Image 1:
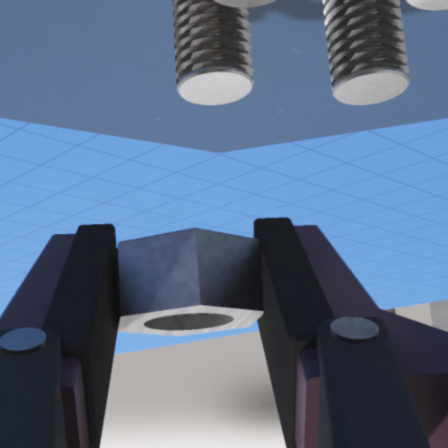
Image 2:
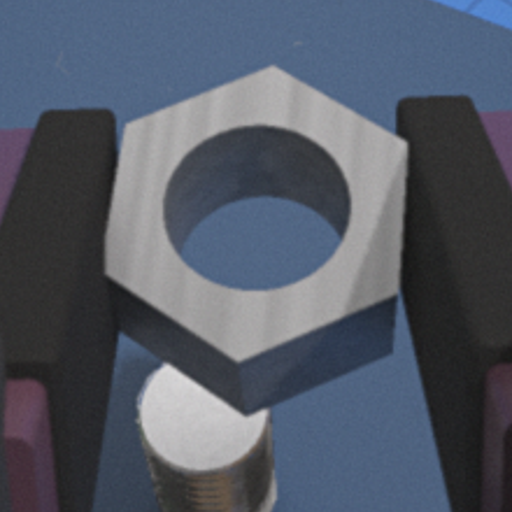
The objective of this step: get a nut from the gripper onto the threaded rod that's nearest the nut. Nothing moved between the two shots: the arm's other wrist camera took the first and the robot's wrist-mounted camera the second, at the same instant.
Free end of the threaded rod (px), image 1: [215, 89]
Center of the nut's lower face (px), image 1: [184, 251]
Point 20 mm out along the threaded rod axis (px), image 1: [223, 217]
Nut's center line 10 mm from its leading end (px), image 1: [188, 320]
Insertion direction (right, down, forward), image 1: [-0.04, -0.97, 0.24]
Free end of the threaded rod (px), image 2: [203, 409]
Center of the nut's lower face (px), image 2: [263, 273]
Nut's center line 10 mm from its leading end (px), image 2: [256, 206]
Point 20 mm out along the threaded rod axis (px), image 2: [186, 303]
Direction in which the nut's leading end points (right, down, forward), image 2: [0.06, 0.50, 0.86]
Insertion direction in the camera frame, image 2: [0.05, 0.54, 0.84]
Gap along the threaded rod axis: 0.0248 m
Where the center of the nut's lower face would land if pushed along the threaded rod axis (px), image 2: [271, 410]
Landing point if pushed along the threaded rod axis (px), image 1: [176, 90]
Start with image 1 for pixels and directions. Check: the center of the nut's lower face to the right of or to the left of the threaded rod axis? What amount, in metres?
0.0058 m left
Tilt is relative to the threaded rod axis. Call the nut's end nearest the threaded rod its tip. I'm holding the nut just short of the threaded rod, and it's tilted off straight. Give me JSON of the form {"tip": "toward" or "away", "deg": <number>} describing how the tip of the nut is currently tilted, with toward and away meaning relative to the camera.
{"tip": "away", "deg": 2.4}
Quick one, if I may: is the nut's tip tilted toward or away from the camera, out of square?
Away
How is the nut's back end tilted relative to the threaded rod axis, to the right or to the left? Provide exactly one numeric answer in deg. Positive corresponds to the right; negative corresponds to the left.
0.9
